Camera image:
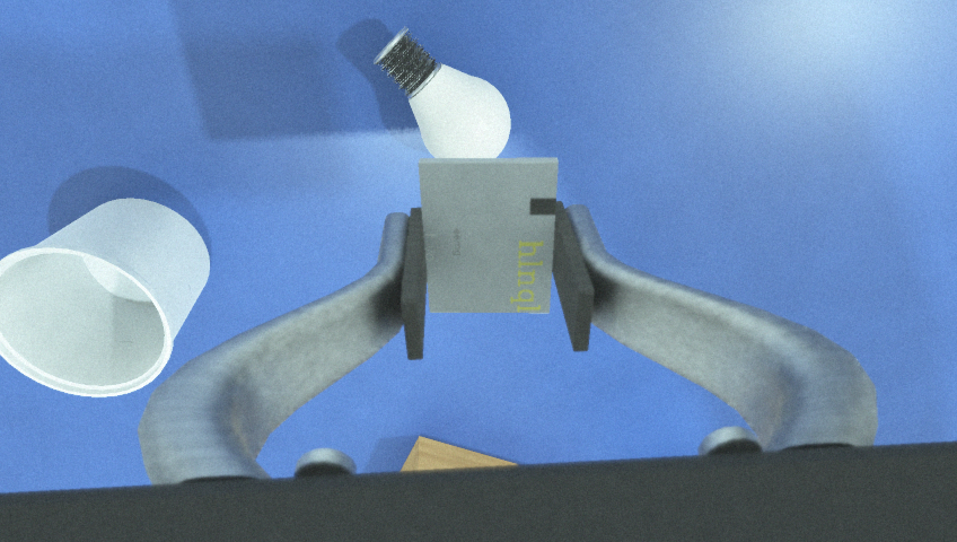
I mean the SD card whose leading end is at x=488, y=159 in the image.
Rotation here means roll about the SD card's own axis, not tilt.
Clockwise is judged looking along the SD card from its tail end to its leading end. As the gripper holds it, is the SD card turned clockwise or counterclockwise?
counterclockwise

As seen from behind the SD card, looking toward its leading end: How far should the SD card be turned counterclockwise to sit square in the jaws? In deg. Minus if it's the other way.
-4.3
